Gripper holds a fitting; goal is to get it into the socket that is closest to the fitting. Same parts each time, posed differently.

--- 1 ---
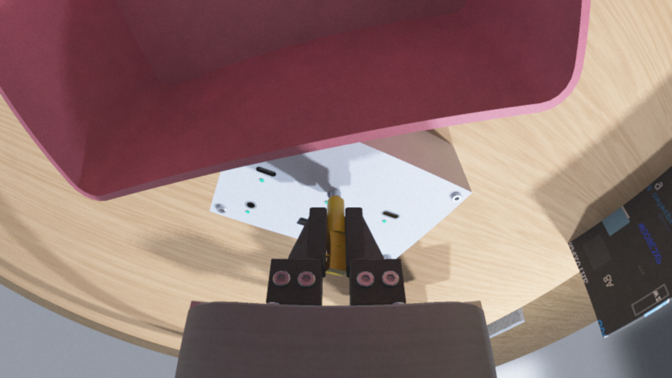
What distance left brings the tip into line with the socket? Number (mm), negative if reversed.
+1

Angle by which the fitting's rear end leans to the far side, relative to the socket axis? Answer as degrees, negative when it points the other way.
+3.2

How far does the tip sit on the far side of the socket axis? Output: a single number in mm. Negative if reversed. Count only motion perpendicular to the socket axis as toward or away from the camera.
-1
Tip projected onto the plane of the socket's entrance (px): x=335, y=192

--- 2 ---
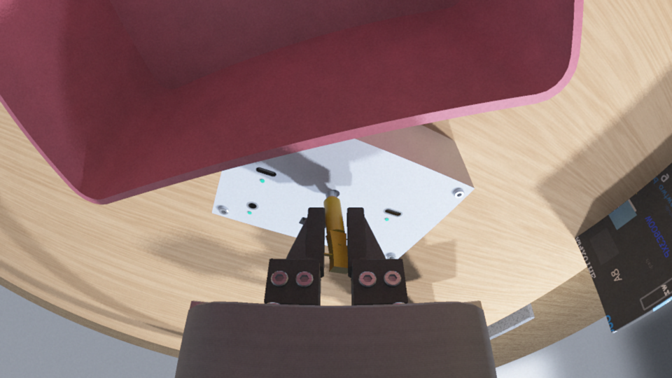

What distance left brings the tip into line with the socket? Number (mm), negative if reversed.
-1

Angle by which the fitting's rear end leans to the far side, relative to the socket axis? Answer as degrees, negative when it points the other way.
+0.4

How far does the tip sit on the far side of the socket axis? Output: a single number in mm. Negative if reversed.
0
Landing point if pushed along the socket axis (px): x=330, y=193

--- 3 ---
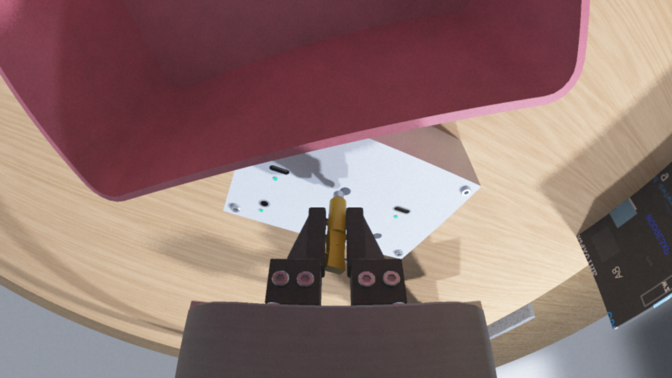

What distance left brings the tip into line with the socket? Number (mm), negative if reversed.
-3

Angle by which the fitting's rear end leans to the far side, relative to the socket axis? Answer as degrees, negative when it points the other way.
-0.1

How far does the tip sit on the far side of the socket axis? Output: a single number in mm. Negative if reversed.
-2
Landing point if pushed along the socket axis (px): x=338, y=188

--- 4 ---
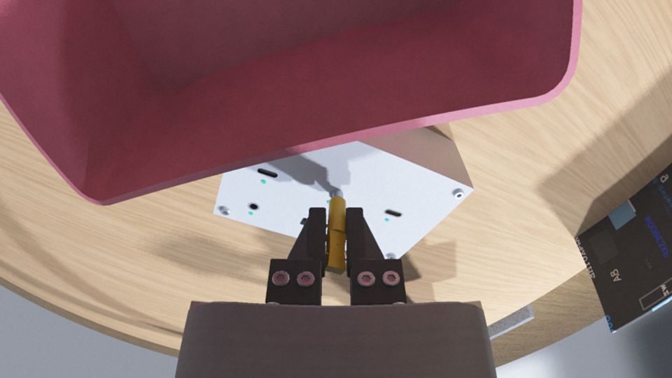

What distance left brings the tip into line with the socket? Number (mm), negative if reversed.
+1

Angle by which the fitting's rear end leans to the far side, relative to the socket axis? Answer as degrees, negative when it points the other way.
+0.1

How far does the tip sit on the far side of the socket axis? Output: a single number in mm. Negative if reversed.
-1
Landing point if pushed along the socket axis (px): x=338, y=192

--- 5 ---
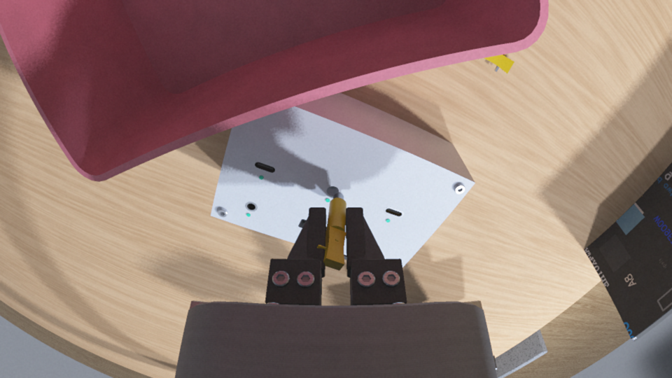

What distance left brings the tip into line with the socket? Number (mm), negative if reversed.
+3

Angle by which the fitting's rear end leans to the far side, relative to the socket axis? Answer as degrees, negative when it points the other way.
+0.1

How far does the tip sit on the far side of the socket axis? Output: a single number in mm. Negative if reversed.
+3
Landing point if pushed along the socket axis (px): x=338, y=196

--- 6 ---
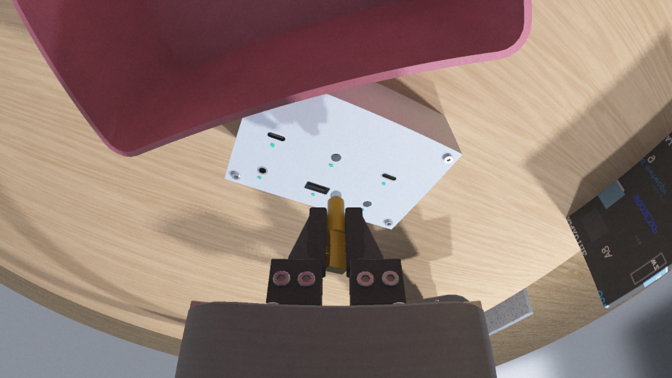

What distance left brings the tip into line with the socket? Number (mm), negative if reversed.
0

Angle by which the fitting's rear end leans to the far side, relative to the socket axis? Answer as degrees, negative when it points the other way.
0.0

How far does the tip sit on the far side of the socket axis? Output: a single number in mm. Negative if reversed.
0
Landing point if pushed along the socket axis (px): x=335, y=157

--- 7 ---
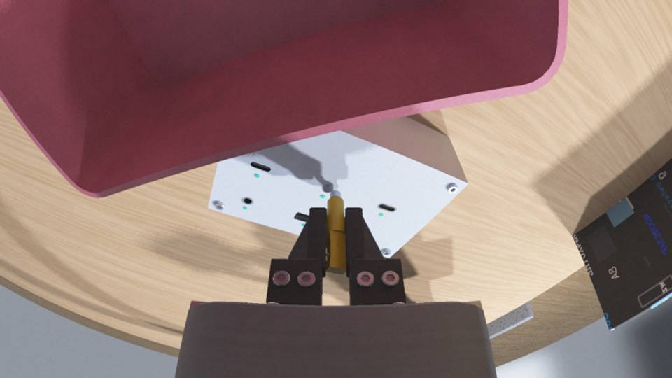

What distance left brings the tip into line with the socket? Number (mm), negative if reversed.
+3

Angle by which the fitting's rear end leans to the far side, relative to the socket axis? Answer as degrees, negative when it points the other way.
+0.9

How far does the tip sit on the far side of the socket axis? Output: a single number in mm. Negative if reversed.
0
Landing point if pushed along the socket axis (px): x=335, y=189

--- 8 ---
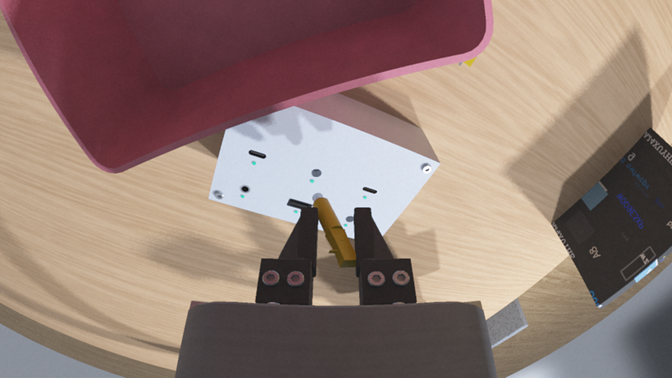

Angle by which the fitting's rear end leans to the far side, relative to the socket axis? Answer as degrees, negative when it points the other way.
+0.4

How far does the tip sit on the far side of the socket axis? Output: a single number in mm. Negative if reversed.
-5
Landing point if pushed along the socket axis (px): x=316, y=165
